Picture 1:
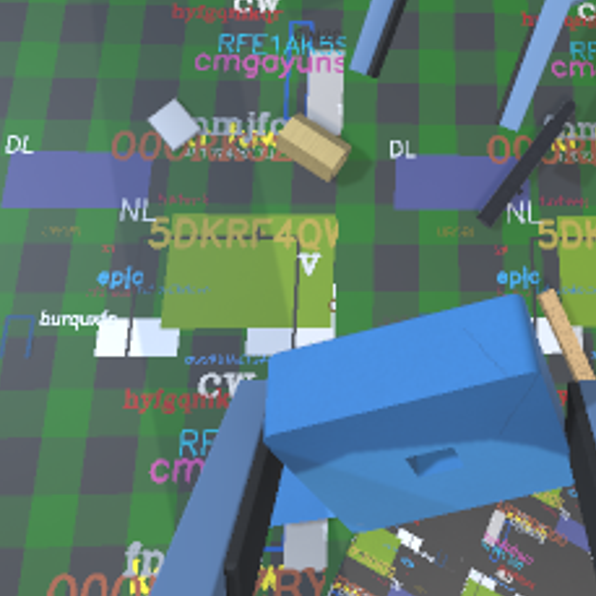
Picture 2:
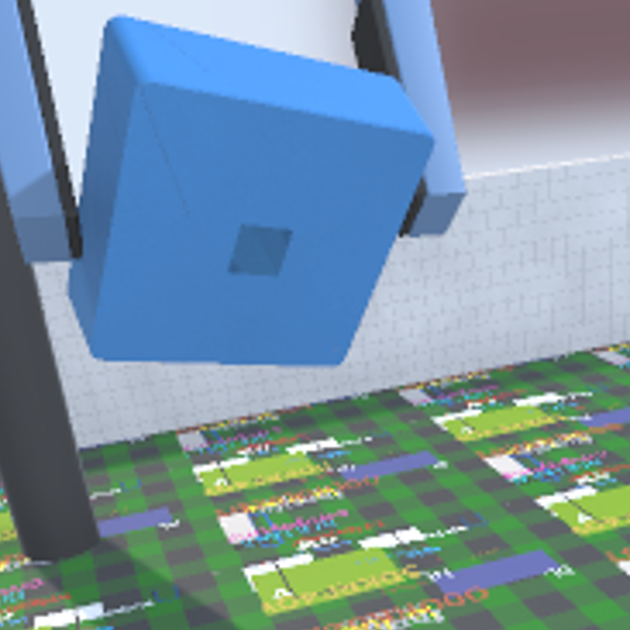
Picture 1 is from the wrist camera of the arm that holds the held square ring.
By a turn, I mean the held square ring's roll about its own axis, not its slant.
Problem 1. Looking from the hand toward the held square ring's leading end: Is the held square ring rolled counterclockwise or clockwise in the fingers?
counterclockwise
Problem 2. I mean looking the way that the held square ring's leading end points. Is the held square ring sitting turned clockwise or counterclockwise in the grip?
counterclockwise
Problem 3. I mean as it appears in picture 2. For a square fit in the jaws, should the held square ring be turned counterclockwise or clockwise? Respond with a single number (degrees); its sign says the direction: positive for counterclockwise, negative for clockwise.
16
